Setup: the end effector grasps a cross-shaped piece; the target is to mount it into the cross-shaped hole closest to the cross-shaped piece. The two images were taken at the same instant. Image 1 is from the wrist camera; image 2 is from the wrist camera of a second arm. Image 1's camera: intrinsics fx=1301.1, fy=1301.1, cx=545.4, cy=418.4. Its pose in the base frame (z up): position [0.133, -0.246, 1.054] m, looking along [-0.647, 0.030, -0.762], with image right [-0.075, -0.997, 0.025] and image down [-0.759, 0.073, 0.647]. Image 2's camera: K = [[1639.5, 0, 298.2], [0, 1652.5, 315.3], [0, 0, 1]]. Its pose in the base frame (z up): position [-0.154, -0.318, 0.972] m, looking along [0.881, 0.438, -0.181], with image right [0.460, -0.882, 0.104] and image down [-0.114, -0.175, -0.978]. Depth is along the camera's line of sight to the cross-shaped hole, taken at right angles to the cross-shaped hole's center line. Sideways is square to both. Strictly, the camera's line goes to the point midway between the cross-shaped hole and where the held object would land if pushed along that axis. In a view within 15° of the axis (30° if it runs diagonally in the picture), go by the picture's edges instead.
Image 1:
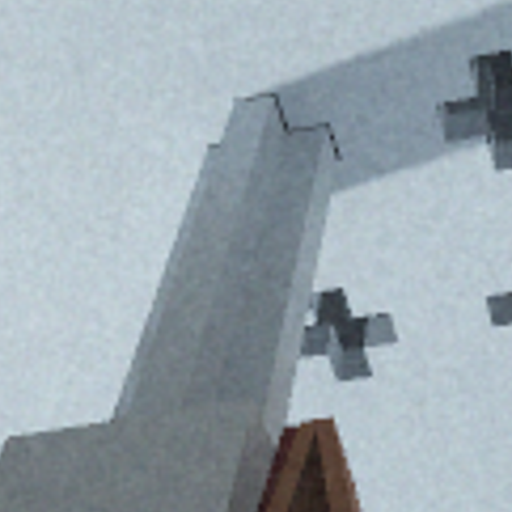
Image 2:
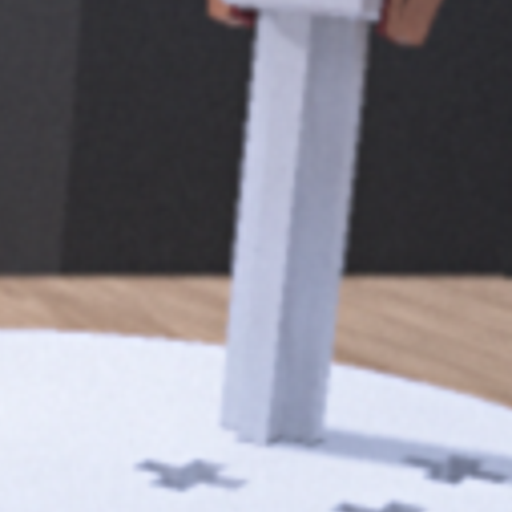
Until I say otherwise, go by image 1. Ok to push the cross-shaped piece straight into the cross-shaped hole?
Yes. It's lined up and straight, so slide it straight in.
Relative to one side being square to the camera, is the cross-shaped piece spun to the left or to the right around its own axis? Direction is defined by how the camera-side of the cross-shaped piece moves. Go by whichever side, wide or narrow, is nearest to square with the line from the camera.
left
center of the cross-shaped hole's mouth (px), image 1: (274, 153)
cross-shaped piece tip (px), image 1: (273, 154)
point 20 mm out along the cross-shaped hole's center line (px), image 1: (250, 242)
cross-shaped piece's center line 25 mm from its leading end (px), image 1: (241, 268)
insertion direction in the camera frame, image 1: [-0.02, -0.65, 0.76]
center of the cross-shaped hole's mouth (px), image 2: (271, 432)
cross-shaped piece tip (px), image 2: (270, 431)
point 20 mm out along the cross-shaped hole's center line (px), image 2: (285, 299)
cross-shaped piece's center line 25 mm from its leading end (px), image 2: (288, 264)
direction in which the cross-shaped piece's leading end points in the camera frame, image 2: [-0.11, 0.98, 0.18]
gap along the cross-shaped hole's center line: 0.2 mm
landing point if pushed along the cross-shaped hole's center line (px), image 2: (270, 432)
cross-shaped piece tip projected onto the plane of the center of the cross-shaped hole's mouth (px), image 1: (273, 153)
